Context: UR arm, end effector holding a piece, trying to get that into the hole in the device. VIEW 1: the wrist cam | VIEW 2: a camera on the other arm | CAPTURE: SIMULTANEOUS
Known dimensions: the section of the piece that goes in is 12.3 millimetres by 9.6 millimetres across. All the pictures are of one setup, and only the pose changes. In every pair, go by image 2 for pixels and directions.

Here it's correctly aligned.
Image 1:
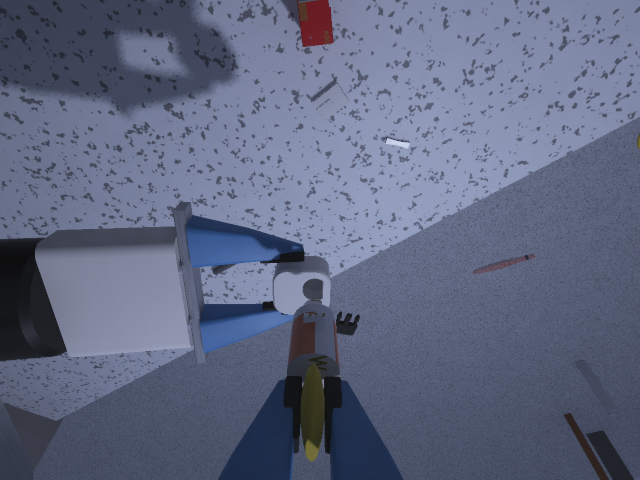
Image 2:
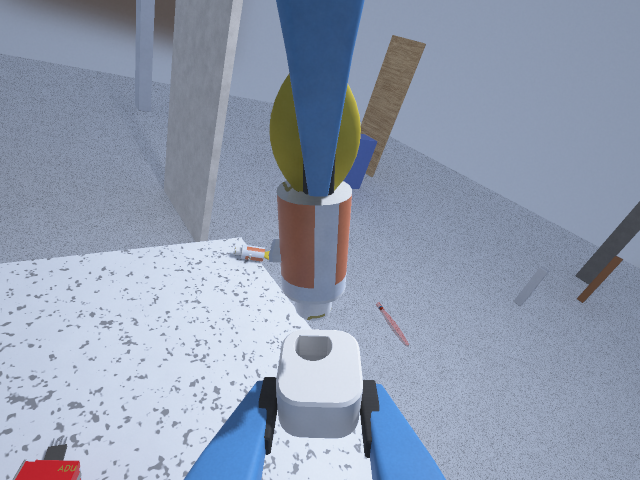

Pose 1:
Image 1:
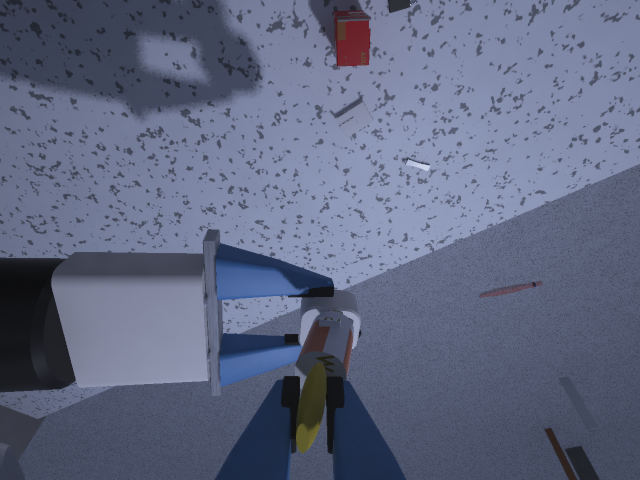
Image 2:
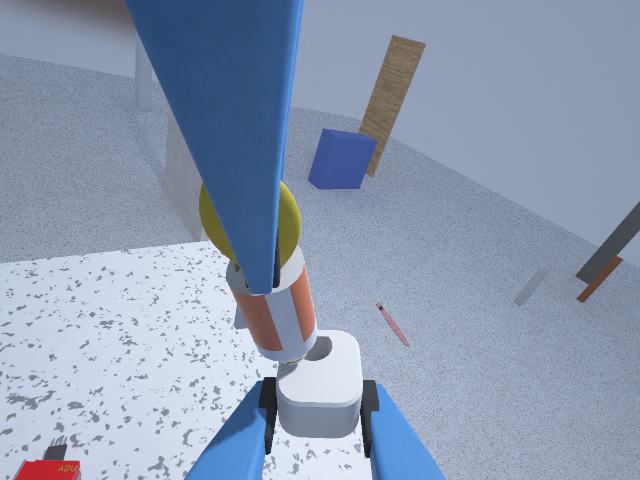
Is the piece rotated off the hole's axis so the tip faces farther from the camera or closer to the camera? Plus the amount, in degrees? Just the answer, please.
Farther, 11°
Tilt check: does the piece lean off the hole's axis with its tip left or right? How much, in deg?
Right, 7°
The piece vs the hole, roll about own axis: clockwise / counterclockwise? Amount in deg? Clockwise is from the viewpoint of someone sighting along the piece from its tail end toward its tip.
Counterclockwise, 4°
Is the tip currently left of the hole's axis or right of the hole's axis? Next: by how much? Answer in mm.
Left, 8 mm
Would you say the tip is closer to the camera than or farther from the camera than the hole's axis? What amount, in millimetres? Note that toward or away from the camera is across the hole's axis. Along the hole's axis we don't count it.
Closer, 4 mm
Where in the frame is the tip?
(291, 349)
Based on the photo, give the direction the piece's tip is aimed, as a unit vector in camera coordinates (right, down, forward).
[0.10, 0.73, 0.67]
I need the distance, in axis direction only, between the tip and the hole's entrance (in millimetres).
3 mm

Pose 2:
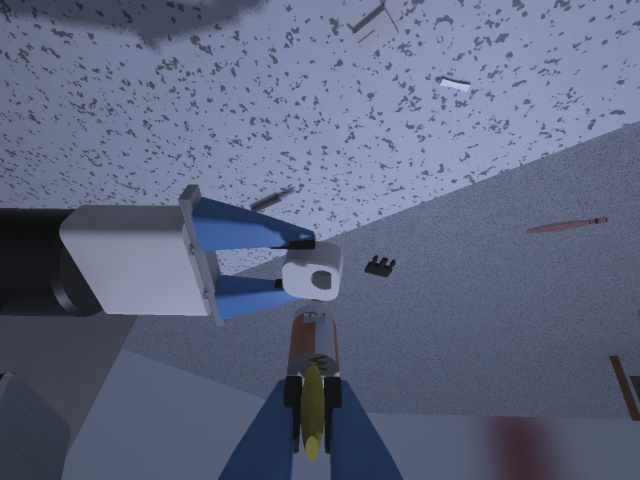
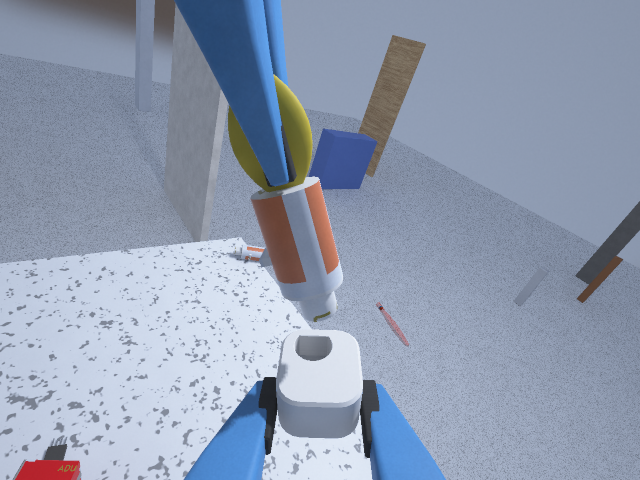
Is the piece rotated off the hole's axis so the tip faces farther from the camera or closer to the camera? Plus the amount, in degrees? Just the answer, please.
Closer, 10°
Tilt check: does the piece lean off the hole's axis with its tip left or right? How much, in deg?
Right, 15°
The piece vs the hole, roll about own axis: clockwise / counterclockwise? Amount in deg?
0°
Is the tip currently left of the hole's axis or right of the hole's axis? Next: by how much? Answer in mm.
Right, 2 mm
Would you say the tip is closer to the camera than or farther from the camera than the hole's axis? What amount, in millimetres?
Closer, 1 mm
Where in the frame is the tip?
(320, 311)
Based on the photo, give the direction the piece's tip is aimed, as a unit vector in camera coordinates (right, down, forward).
[0.24, 0.91, 0.35]
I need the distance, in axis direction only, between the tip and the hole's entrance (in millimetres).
18 mm

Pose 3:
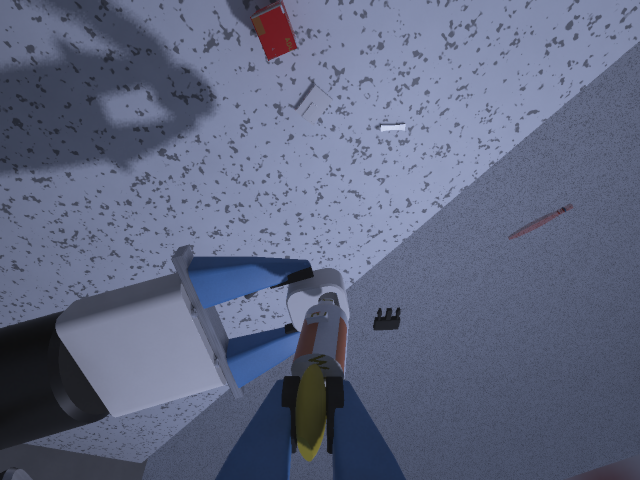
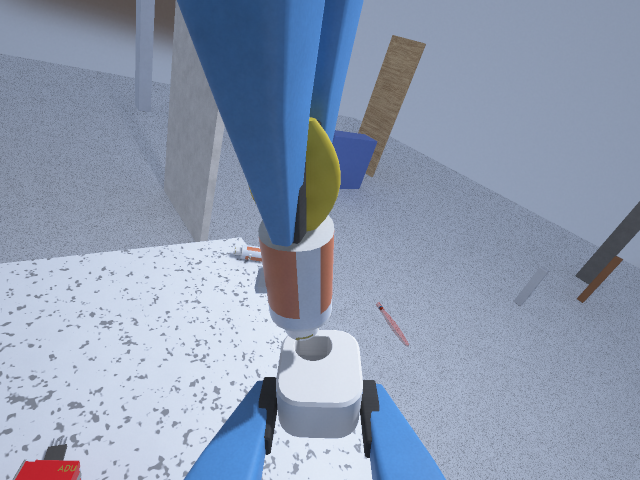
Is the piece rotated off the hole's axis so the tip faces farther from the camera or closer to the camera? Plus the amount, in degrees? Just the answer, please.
Farther, 7°
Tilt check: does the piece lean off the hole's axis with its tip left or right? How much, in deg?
Right, 1°
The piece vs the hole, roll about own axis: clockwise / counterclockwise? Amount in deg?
Counterclockwise, 1°
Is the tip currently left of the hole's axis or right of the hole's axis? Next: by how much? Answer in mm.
Left, 4 mm
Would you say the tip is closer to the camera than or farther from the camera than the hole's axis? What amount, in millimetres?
0 mm
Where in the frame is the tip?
(302, 326)
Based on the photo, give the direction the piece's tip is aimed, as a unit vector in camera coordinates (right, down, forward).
[0.00, 0.78, 0.62]
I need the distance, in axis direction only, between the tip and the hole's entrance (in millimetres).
10 mm
